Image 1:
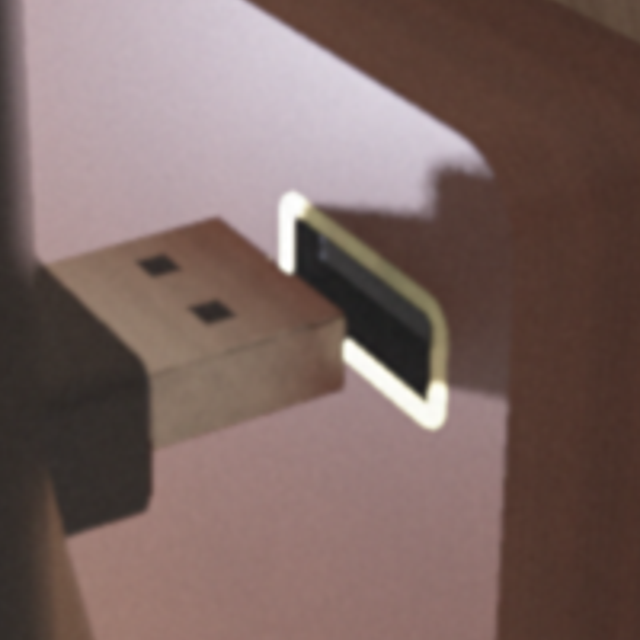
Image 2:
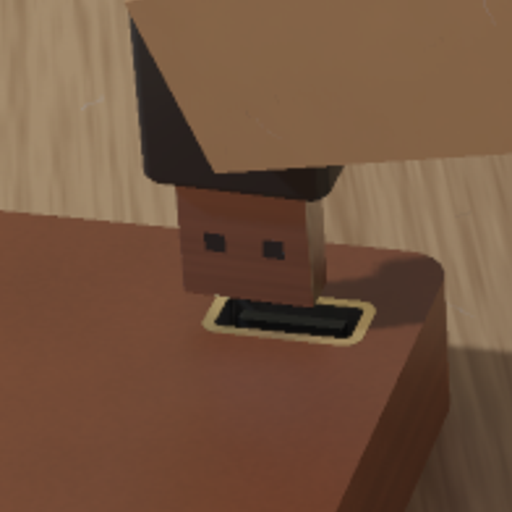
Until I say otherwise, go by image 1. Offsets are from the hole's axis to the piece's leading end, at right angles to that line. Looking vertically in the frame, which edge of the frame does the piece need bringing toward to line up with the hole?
The bottom edge

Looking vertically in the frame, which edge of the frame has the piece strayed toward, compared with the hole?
The top edge

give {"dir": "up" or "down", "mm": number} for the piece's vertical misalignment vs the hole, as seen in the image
{"dir": "up", "mm": 1.3}

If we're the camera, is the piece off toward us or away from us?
away from us

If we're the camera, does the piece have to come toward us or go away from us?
toward us
